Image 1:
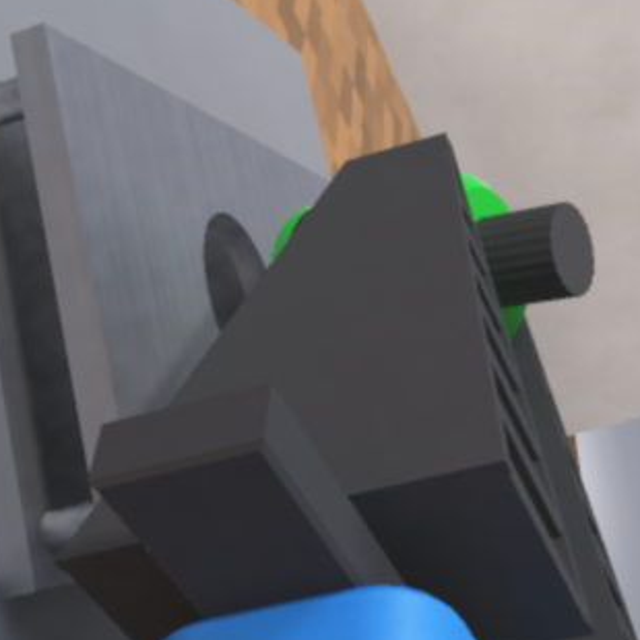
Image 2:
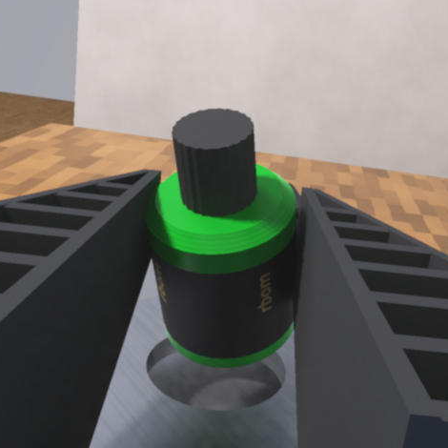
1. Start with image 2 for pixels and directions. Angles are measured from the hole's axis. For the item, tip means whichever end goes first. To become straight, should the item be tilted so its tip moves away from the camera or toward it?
It should be tilted so its tip moves toward the camera.
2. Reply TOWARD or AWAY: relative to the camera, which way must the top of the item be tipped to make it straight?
AWAY
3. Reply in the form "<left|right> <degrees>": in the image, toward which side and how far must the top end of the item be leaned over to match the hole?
right 9
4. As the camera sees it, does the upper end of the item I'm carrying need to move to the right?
Yes
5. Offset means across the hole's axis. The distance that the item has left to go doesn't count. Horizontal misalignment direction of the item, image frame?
right
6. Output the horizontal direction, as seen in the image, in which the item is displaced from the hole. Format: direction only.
right
